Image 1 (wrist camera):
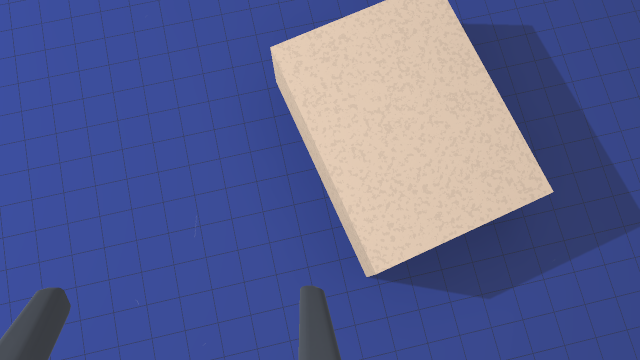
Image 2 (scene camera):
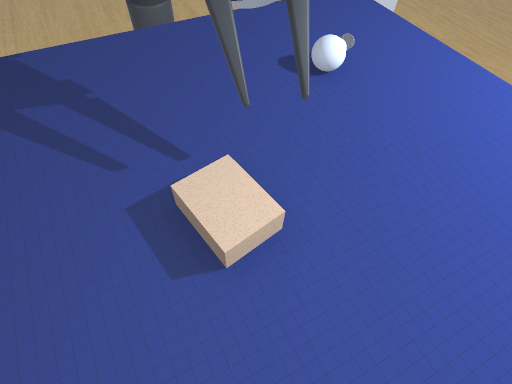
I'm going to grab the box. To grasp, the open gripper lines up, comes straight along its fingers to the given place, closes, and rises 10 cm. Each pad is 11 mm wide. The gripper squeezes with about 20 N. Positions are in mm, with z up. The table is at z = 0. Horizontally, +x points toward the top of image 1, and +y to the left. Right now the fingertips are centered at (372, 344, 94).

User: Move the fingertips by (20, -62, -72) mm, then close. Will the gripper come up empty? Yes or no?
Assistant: Yes

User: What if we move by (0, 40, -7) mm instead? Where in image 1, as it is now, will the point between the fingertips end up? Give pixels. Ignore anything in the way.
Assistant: (42, 297)

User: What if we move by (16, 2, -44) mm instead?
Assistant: (210, 249)

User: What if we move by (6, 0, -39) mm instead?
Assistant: (213, 277)
